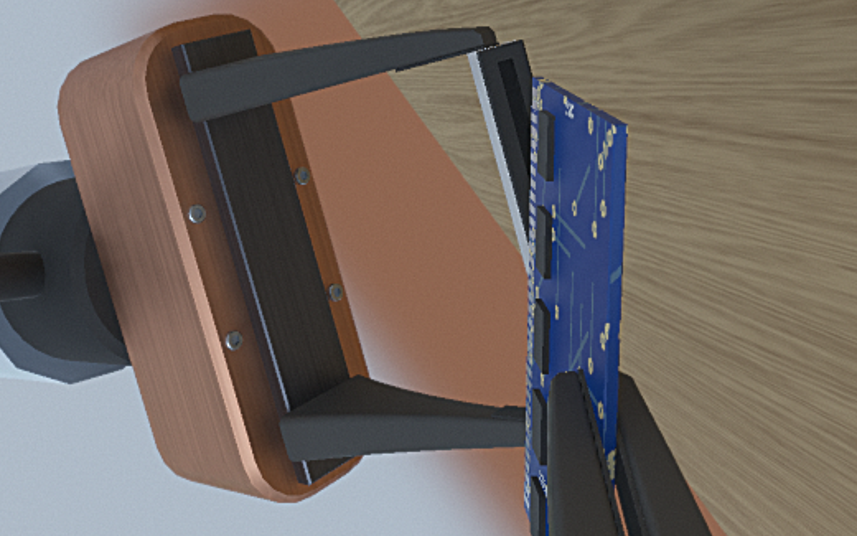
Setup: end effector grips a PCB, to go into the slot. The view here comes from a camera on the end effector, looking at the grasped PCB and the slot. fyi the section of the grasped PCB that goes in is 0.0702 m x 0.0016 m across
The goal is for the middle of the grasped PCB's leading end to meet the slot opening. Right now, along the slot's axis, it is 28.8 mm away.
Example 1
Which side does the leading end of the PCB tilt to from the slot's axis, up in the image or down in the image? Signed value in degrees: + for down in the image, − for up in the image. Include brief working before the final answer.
Leading end at (532, 299)
30 mm back along its center line: (578, 377)
If it were straight, that would be at (564, 355)
The difference has a component of 22.3 px down in the image
At about 7.69 px/mm, that's 22.3 / 7.69 = 2.9 mm
Its tail end leans asin(2.9 / 30) = 6° that way, so its leading end points up in the image
Answer: -6

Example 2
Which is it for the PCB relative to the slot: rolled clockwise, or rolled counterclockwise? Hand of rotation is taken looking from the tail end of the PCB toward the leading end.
clockwise

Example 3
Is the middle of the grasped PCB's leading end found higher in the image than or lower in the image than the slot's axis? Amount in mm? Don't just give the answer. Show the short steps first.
Leading end at (532, 299), slot at (555, 246)
Gap along the axis ≈ 28.8 mm
Pushed straight in, it lands at (512, 262)
Its miss has a component of 15.7 px down in the image
Scale that way ≈ 5.34 px/mm
Offset = 15.7 / 5.34 = 2.9 mm
Answer: lower, 2.9 mm

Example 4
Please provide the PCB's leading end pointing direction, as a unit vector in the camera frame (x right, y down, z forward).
[-0.05, -0.17, 0.98]

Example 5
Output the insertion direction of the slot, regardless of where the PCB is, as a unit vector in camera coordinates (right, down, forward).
[0.02, -0.07, 1.00]

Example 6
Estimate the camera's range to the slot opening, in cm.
19.2 cm

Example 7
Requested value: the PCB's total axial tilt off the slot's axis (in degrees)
7°
